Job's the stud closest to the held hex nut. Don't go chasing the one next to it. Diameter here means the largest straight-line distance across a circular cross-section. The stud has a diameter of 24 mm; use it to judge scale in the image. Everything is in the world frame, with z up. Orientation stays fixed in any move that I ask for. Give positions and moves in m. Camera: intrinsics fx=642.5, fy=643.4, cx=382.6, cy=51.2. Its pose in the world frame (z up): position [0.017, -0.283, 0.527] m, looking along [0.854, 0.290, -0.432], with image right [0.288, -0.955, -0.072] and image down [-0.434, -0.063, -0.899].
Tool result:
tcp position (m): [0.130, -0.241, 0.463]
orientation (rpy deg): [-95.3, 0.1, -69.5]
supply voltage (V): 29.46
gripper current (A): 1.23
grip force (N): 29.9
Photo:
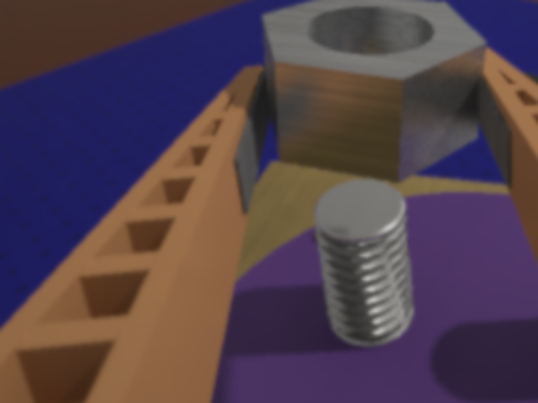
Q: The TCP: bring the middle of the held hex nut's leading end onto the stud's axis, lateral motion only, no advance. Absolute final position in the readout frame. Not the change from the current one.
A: [0.146, -0.230, 0.463]
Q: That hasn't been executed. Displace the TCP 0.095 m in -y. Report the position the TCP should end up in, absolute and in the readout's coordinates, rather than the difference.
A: [0.130, -0.336, 0.463]
